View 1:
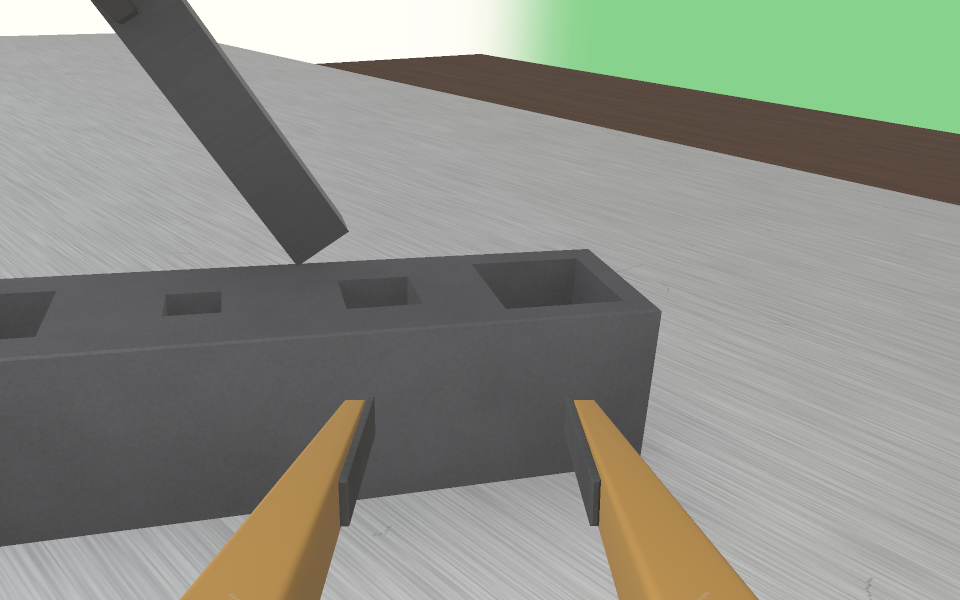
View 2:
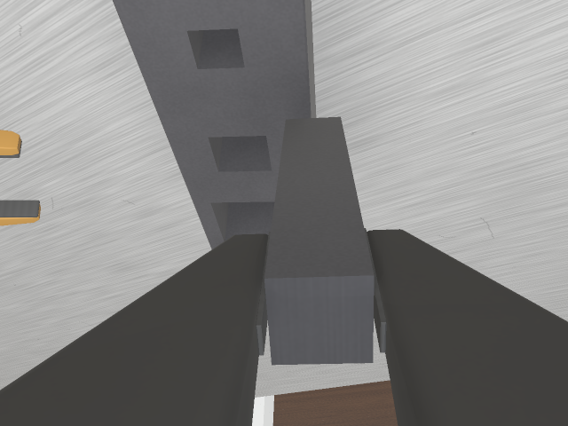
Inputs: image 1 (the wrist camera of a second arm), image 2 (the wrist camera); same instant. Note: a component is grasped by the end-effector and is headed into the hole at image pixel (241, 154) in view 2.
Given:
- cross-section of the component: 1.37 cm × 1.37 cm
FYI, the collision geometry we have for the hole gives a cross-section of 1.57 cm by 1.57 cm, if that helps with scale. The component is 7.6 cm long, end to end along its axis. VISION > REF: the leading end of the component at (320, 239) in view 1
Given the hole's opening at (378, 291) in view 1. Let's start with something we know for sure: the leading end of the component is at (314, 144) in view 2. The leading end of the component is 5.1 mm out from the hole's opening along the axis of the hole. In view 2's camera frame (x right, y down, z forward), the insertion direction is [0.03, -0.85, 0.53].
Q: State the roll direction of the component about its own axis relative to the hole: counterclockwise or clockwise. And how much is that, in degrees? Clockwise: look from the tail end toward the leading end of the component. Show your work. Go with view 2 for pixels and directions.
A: Across its leading end, its midline runs from (287, 145) to (341, 143)
Matched to the hole, that would run from (287, 145) to (341, 143)
So it's rolled about 0°
=> 0 deg

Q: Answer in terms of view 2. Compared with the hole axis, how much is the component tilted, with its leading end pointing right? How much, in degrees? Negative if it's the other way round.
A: 2

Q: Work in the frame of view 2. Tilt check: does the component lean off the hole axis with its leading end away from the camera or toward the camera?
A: Away

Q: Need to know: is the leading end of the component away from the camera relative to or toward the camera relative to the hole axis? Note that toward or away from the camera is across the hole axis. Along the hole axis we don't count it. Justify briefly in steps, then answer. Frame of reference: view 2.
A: View 2: leading end at (314, 144), hole at (241, 154)
View 1: leading end at (320, 239), hole at (378, 291)
Let g be the gap along the axis, d the offset away from view 2's camera, and s the offset to the right in view 2
s ≈ 19.2 mm
In view 2 it looks -4.4 mm out along the axis: 0.79 g + 0.61 d - 0.05 s = -4.4
In view 1 it looks -13.3 mm across the axis (right is positive): 1.0 d - 0.05 s = -13.3
Solving: g = 5.2 mm, d = -12.3 mm
=> Toward
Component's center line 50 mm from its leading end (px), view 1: (176, 46)
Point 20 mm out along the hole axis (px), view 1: (379, 200)
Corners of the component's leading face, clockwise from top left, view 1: (293, 247), (341, 215), (348, 231), (297, 266)
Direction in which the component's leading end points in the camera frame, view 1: [0.49, 0.75, 0.45]
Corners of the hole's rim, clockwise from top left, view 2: (207, 137), (266, 135), (271, 170), (218, 171)
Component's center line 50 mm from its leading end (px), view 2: (317, 232)
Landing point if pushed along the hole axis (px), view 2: (314, 129)
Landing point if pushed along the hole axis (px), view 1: (320, 260)

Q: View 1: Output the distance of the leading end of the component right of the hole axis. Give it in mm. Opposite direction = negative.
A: -12.6
